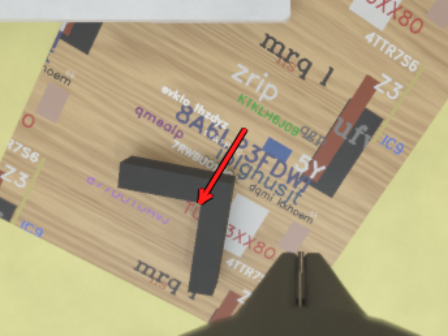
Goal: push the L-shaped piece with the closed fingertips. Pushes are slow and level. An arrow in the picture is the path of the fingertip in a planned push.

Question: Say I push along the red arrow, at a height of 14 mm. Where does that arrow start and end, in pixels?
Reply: From (244, 130) to (200, 201)

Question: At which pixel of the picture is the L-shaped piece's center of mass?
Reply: (194, 212)

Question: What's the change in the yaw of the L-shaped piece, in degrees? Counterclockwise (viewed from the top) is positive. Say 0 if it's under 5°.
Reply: 0
